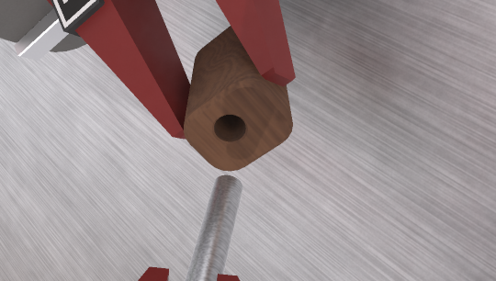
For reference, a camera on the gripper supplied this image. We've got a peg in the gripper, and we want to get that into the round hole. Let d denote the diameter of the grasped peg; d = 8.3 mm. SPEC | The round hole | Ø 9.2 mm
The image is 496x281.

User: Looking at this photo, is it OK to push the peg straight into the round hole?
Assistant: No. Tilt the peg's rear end 9° right and 5° closer to the camera, pivoting on its tip. Shift the peg 12.0 mm closer to the camera. Then guide it straight in.
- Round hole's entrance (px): (229, 129)
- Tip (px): (228, 186)
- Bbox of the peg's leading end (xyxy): [213, 175, 242, 197]
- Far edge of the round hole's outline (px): (229, 142)
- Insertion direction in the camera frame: [0.08, -0.52, 0.85]
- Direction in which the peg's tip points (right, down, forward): [0.24, -0.58, 0.78]
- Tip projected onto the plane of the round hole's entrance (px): (228, 163)
